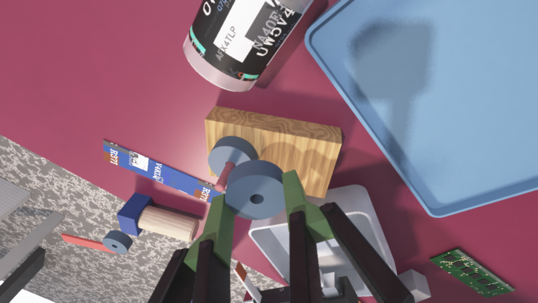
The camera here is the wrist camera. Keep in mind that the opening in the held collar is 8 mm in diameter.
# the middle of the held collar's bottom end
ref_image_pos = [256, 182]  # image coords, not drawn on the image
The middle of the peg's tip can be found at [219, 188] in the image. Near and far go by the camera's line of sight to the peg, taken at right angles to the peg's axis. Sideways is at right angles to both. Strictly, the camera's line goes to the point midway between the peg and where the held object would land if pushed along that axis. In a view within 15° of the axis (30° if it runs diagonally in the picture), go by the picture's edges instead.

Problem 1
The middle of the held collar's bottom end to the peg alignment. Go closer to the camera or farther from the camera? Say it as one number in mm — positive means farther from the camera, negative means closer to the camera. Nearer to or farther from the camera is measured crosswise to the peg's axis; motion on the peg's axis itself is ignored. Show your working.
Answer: Leading end at [256, 182], peg at [219, 188]
Gap along the axis ≈ 5.6 mm
Pushed straight on, it lands at [258, 176]
Its miss has a component of 26.0 px closer to the camera
Scale that way ≈ 1.04 px/mm
Offset = 26.0 / 1.04 = 25.0 mm
Answer: 25.0
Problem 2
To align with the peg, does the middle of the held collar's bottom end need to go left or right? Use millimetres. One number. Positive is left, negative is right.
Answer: 21.1
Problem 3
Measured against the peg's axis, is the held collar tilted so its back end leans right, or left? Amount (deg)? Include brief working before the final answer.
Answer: Leading end at [256, 182]
10 mm back along its center line: [256, 194]
If it were straight, that would be at [252, 194]
The difference has a component of 3.5 px right
At about 1.71 px/mm, that's 3.5 / 1.71 = 2.0 mm
Its back end leans asin(2.0 / 10) = 12° that way, so its leading end points left
Answer: 12° right
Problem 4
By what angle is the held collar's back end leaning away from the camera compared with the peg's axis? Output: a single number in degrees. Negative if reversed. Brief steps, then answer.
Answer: Leading end at [256, 182]
10 mm back along its center line: [256, 194]
If it were straight, that would be at [252, 194]
The difference has a component of 1.3 px closer to the camera
At about 1.16 px/mm, that's 1.3 / 1.16 = 1.1 mm
Its back end leans asin(1.1 / 10) = 6° that way, so its leading end points farther from the camera
Answer: -6
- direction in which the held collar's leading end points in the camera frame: [-0.05, -0.58, 0.82]
